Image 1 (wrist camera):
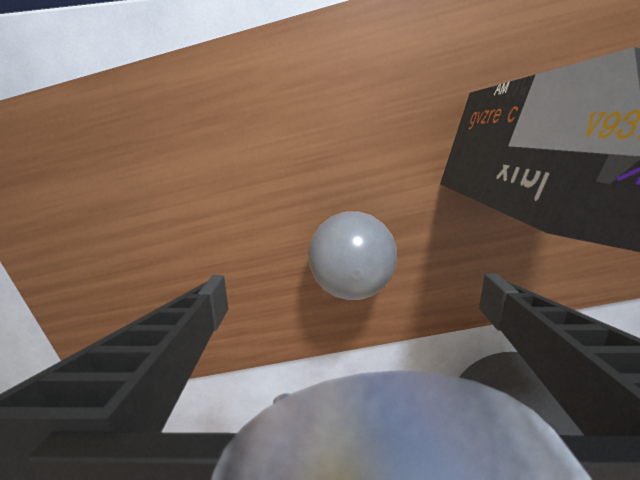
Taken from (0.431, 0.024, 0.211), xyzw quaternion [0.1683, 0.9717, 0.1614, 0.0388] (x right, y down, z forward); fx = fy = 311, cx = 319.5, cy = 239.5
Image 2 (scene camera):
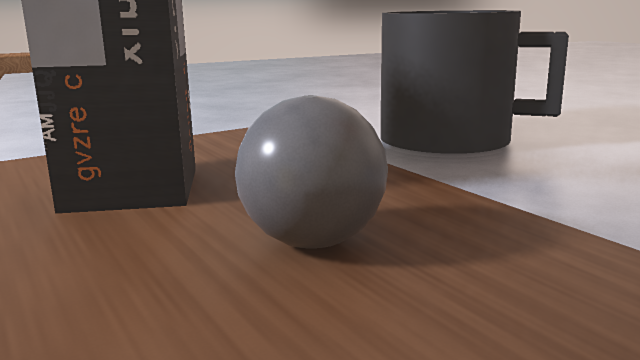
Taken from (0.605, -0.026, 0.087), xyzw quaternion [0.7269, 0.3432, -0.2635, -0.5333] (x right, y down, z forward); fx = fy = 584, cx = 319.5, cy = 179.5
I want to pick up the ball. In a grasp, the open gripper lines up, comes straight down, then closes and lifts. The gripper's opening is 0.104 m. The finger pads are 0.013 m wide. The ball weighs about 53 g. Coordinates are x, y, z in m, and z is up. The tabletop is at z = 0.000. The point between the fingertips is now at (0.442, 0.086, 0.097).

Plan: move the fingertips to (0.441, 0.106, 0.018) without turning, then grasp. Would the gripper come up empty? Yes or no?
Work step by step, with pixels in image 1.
Open fingertips: (276, 259) and (432, 258)
Their height above the table: 0.018 m
Way in: clear.
The fingers overlap it by 0.038 m from their tips.
Width at the pads: 0.054 m
Once gripped, the pads press on it head-on.
Weight: about 53 g
Center of mass: (352, 255), 0.007 m horizontally from the middle of where it's gripped
The pads can hold that.
Answer: No

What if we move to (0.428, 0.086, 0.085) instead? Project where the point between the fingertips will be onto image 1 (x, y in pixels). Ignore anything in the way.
(380, 269)

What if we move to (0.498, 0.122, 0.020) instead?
(283, 304)

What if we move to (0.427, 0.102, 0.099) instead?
(399, 315)

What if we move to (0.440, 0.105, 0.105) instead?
(372, 338)
